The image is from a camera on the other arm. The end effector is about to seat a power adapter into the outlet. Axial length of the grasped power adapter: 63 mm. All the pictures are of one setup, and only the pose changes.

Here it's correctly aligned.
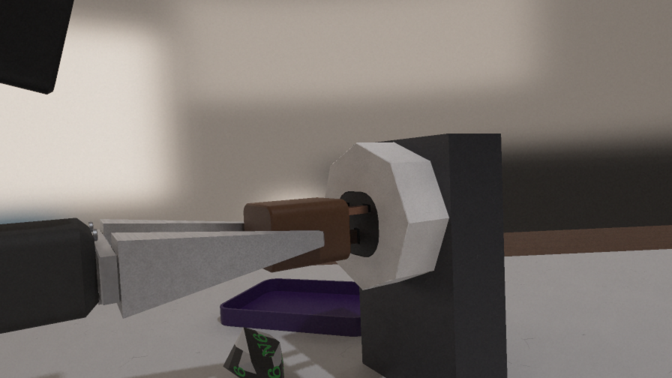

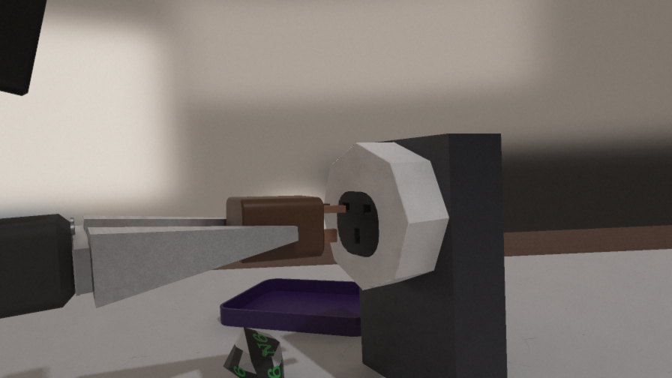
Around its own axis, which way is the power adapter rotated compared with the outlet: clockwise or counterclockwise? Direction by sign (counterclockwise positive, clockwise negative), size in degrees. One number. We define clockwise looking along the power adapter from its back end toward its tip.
0
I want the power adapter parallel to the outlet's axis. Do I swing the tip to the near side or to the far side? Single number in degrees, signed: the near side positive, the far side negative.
-5
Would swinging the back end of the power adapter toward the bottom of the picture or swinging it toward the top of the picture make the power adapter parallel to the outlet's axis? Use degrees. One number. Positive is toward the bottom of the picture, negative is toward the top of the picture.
4
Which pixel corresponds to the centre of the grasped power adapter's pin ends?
[336, 223]

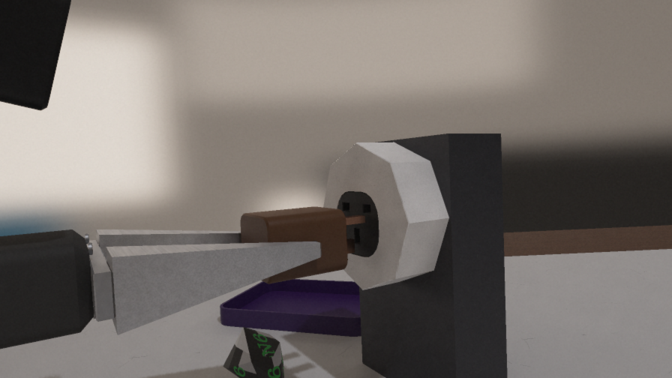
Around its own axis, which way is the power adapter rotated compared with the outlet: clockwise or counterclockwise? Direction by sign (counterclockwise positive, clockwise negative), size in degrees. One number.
0
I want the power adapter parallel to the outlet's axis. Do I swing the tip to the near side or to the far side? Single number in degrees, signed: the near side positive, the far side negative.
0
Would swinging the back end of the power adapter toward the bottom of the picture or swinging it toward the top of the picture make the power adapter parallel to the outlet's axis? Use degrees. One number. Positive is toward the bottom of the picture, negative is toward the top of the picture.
0
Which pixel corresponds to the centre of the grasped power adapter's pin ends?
[352, 233]

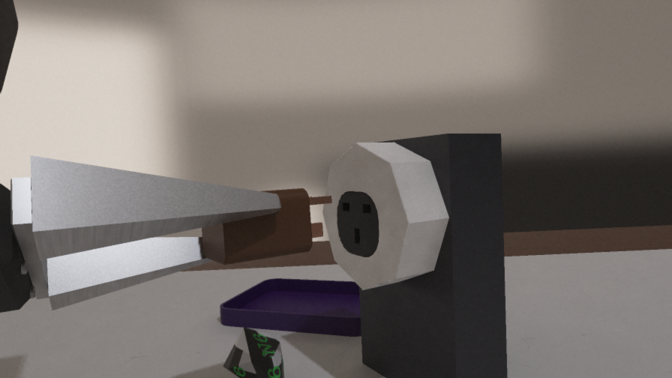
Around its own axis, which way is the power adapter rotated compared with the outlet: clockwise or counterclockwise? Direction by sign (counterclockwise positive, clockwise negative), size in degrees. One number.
3
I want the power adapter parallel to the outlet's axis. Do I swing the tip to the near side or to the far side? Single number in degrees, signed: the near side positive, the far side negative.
0
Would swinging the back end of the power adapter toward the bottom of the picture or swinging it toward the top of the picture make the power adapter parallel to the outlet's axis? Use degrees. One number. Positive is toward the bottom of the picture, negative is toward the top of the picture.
0
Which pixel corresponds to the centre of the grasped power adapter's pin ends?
[320, 216]

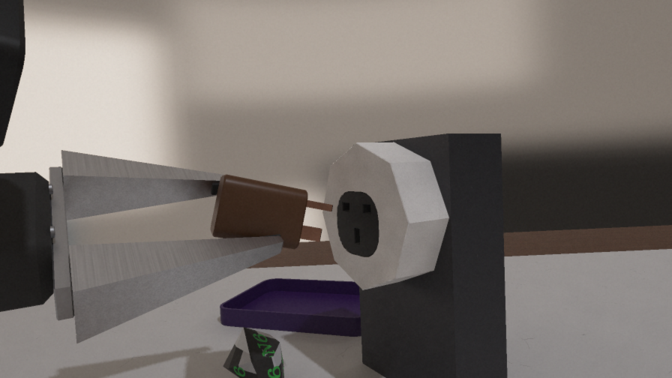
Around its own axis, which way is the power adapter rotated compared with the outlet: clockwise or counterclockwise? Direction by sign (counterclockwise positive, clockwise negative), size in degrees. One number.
0
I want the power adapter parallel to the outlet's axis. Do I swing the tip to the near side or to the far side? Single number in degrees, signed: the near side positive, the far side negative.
-12
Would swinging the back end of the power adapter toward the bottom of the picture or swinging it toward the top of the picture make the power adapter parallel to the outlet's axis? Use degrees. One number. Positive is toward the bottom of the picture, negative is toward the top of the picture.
16
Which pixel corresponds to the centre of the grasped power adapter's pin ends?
[322, 222]
